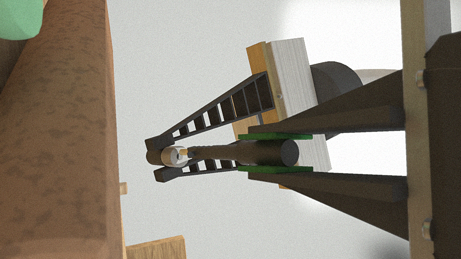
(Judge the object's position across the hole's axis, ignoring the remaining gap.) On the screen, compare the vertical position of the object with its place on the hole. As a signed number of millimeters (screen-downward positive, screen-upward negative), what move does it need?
+2.7 mm

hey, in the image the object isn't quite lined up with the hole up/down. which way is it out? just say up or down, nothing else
up
